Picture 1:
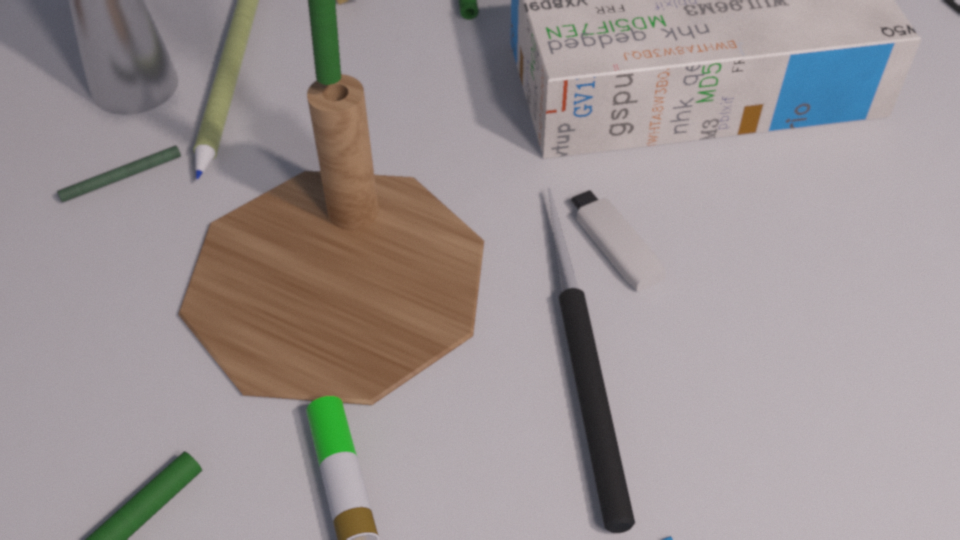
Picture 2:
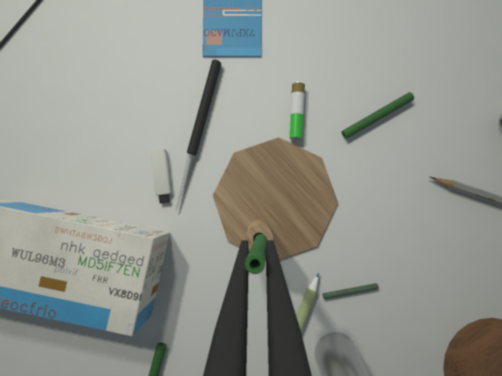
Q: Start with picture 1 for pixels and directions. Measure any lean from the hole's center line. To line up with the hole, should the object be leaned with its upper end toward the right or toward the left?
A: Its upper end should be leaned toward the left.
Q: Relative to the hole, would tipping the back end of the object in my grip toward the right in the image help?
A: No
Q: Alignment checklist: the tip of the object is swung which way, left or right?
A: left
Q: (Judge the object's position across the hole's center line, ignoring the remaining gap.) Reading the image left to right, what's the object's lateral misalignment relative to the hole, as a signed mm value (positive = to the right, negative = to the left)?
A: -1.2 mm
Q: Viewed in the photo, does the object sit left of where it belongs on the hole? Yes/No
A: Yes
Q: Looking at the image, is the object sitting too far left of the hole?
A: Yes
